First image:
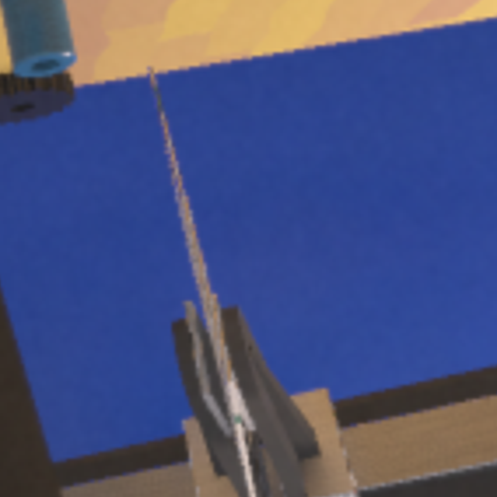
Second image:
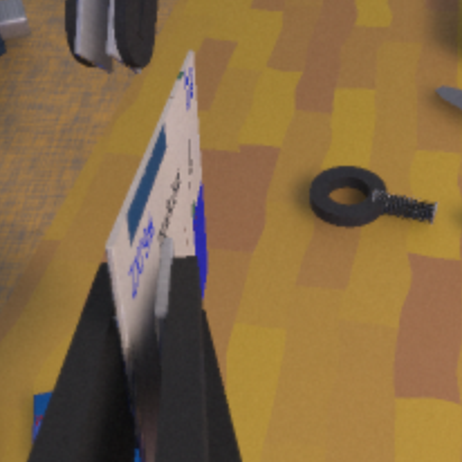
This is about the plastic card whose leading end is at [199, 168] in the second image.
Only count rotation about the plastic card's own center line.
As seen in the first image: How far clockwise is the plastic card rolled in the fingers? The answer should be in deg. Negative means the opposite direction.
-1.3
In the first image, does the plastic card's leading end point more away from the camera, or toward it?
Toward
